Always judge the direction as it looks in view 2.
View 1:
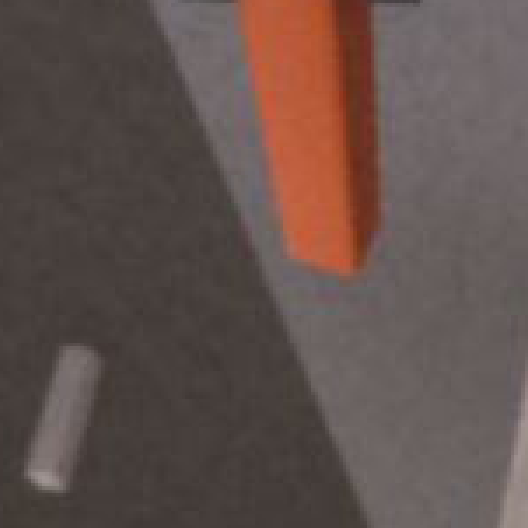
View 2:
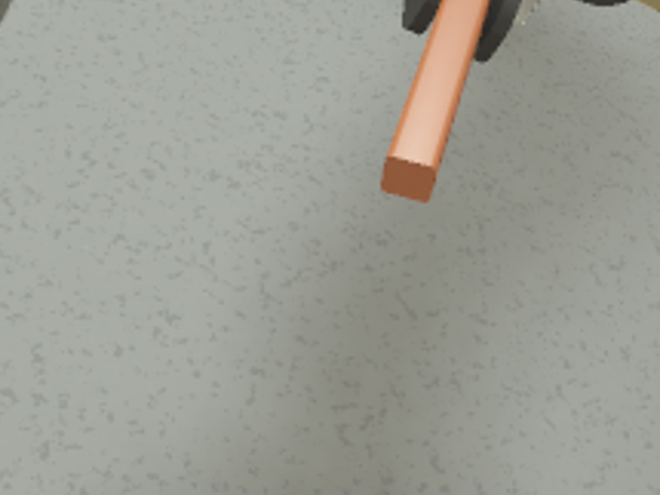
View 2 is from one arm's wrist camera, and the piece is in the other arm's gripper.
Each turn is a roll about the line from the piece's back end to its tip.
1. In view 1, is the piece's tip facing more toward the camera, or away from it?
away

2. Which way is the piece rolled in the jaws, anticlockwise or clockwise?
anticlockwise

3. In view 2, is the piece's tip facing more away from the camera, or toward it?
toward
